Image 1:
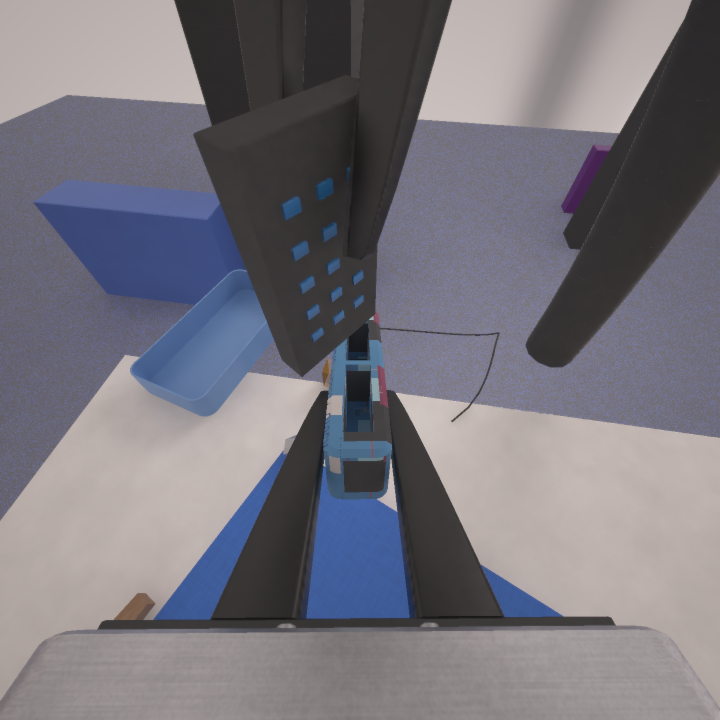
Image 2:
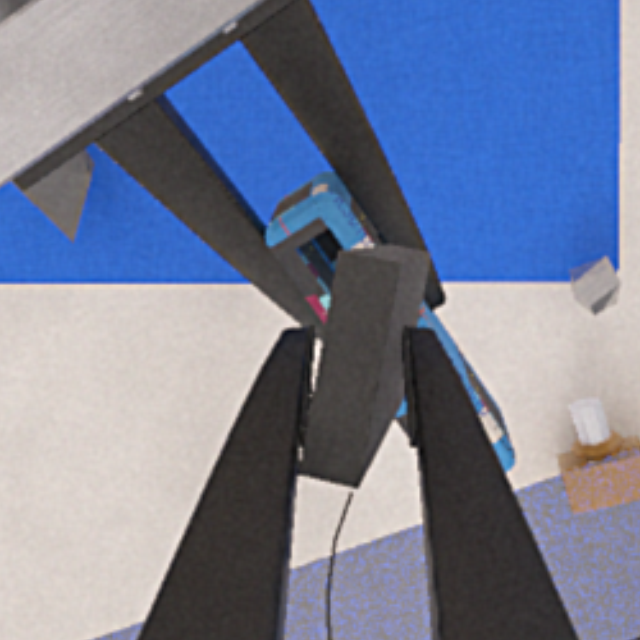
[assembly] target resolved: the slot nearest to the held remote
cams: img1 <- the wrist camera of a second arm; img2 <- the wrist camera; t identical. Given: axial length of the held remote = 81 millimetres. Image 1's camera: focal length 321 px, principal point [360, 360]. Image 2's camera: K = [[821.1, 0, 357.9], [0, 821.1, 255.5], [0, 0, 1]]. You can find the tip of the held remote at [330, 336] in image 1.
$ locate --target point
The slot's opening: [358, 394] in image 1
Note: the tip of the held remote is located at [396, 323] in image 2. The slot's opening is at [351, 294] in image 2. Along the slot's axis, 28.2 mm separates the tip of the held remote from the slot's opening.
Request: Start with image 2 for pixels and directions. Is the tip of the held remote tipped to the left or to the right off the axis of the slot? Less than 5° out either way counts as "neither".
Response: right

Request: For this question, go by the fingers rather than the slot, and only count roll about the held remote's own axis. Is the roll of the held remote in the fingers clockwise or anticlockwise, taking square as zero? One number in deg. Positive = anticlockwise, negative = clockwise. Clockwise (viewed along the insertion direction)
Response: -11

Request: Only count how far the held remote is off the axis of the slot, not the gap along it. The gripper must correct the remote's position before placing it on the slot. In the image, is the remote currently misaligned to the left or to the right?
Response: To the right

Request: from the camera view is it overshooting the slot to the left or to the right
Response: to the right

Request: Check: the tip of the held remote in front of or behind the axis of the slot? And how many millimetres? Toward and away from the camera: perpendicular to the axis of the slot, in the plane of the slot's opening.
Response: 1.0 mm in front

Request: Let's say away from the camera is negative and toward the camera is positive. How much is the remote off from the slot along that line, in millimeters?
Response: +1.0 mm

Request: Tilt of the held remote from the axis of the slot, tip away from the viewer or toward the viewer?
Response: away

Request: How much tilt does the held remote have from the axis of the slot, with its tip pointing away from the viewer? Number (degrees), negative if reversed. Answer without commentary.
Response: 17

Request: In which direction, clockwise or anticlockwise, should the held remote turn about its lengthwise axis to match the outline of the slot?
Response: anticlockwise

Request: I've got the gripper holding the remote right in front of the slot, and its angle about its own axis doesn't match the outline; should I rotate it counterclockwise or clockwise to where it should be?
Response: Rotate it 43° counterclockwise.

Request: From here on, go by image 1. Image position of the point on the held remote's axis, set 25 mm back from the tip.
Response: [324, 293]

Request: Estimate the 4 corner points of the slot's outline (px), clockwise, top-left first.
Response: [345, 364], [370, 364], [374, 432], [342, 432]

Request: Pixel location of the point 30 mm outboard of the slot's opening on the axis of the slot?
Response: [358, 340]

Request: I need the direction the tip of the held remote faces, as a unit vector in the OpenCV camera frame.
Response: [0.02, 0.56, 0.83]

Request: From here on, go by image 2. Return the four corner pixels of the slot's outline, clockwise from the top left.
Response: [295, 249], [329, 226], [406, 337], [373, 357]

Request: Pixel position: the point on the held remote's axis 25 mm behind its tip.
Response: [385, 334]

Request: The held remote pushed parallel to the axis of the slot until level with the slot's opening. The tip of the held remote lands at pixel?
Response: [392, 289]

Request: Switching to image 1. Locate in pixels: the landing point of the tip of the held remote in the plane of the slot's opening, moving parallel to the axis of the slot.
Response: [333, 386]

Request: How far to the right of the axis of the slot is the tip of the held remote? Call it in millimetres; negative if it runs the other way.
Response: -11.4
